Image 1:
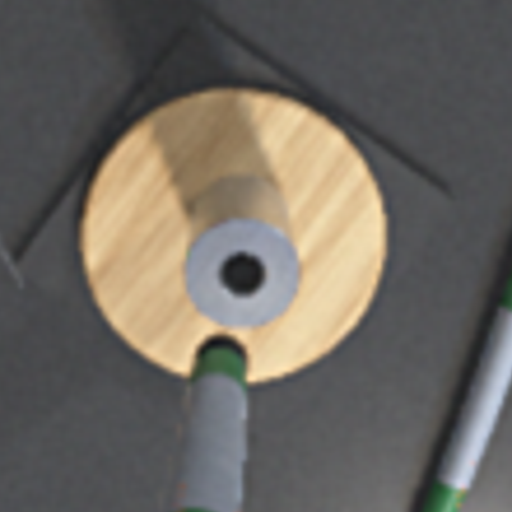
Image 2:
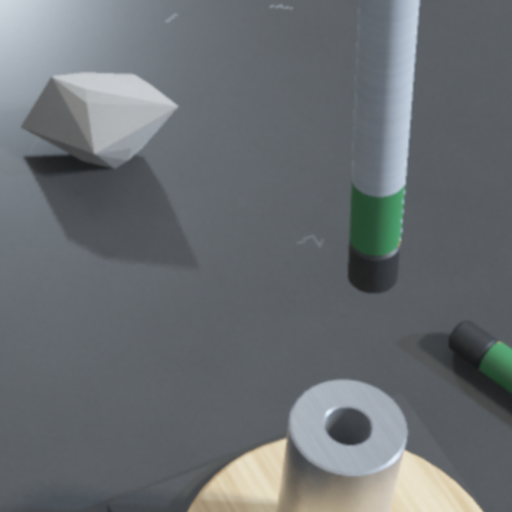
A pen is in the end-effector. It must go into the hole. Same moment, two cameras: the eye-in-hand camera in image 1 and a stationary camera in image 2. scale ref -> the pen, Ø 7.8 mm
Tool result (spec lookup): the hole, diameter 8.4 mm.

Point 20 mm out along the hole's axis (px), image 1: [243, 308]
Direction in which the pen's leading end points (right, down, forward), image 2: [0.05, 0.69, 0.72]
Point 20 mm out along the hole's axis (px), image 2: [361, 354]

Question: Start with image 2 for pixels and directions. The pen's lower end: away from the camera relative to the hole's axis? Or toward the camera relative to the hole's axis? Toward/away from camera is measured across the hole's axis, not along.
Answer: Toward

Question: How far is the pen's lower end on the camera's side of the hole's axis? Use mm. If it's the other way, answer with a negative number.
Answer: 3
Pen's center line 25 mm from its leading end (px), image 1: [214, 410]
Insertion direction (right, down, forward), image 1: [0.04, -0.03, 1.00]
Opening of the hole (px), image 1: [242, 274]
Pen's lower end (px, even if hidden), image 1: [221, 357]
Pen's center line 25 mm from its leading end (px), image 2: [379, 163]
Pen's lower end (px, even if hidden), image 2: [372, 279]
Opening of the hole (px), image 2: [348, 425]
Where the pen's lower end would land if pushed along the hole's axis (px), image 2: [342, 439]
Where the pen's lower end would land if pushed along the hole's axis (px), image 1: [223, 277]

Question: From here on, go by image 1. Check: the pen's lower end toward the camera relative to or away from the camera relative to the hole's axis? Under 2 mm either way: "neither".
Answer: neither

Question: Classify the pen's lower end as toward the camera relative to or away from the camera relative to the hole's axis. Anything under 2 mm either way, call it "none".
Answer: none
